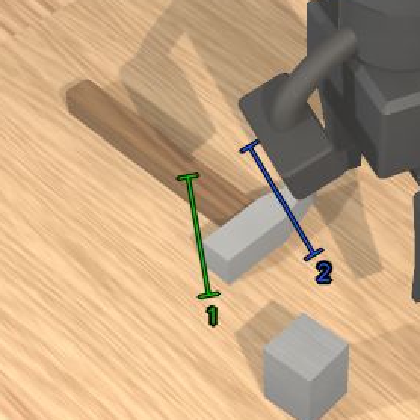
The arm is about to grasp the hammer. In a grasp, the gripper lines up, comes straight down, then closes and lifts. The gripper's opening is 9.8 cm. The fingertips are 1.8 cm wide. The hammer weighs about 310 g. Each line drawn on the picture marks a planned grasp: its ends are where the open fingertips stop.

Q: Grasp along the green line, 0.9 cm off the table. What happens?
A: A finger hits the hammer on the way in.
